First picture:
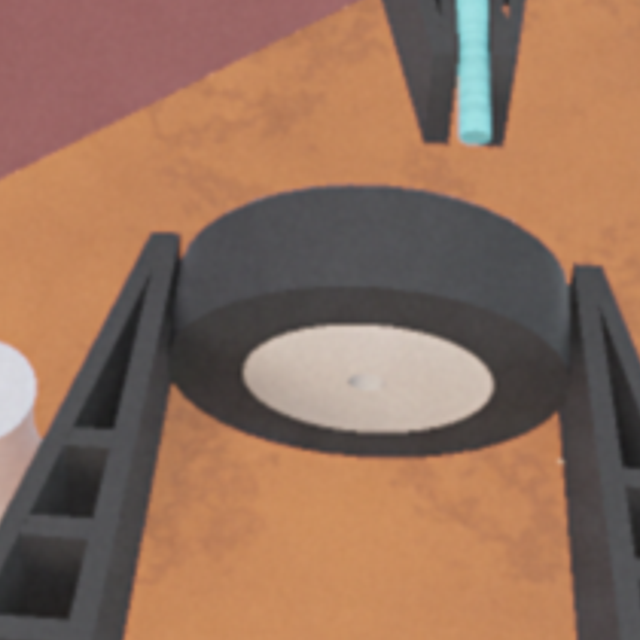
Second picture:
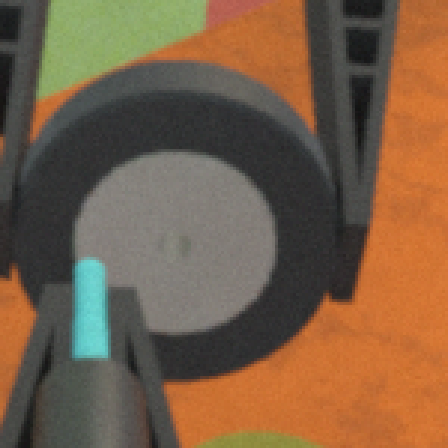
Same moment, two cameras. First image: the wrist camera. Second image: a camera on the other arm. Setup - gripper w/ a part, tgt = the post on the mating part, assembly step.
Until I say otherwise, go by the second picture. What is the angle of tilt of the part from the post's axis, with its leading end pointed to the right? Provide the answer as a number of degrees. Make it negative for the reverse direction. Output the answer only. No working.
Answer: -3
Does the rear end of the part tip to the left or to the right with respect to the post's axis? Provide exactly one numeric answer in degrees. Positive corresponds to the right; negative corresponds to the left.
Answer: 3
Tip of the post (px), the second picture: x=89, y=273
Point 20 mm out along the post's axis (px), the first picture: x=478, y=310
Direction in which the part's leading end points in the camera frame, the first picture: [0.06, -0.83, 0.55]
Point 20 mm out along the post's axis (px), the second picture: x=88, y=210
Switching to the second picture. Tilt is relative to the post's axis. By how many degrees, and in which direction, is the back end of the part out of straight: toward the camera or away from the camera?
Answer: 5°, toward the camera
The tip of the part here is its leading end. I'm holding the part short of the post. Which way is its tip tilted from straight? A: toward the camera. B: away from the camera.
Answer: B
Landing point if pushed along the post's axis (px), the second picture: x=183, y=300
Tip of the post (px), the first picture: x=475, y=137
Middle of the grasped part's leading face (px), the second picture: x=174, y=246
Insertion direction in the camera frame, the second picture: [0.00, 0.33, -0.95]
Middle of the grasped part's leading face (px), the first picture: x=373, y=282
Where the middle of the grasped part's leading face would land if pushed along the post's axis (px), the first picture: x=375, y=145
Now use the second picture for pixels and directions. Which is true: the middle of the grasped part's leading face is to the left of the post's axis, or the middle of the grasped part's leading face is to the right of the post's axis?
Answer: Right
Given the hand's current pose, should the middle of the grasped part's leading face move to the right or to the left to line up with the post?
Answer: Left
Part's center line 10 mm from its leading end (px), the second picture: x=174, y=210
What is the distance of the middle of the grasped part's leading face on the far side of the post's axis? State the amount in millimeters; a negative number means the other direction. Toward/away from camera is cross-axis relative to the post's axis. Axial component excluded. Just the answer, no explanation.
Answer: 4
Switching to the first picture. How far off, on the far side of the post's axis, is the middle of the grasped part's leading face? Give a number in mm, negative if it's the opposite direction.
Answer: 2
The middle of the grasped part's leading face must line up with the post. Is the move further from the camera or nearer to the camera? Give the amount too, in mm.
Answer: Nearer, 2 mm
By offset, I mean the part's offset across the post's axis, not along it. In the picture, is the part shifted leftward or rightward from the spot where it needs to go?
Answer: It's shifted leftward.
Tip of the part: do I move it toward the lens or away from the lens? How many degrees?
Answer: Toward the lens, 6°
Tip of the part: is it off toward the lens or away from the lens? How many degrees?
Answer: Away from the lens, 6°
